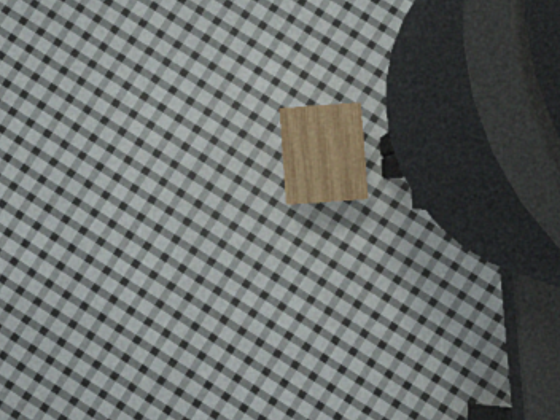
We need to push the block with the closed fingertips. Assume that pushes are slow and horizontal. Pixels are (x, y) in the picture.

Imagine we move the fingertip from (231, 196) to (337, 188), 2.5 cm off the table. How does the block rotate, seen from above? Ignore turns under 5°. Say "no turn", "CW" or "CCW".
CCW
